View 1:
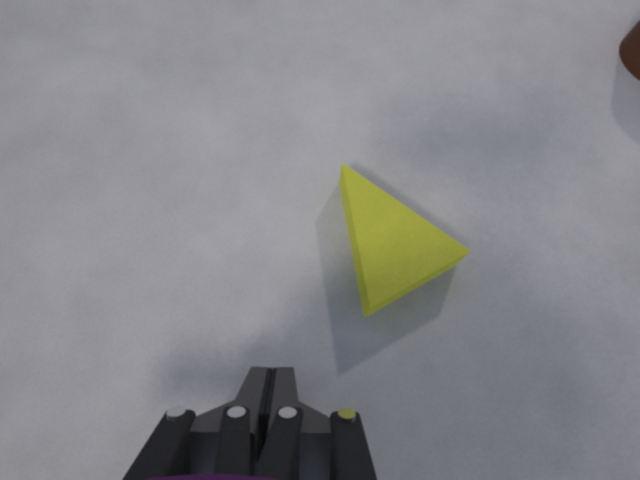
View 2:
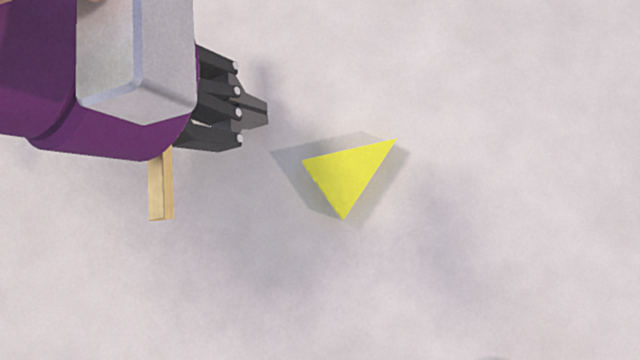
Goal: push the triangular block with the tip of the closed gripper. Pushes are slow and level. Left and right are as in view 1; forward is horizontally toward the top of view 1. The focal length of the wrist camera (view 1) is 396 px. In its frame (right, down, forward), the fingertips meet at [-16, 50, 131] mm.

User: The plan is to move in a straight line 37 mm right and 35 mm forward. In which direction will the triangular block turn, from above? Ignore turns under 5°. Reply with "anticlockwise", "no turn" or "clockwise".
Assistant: anticlockwise
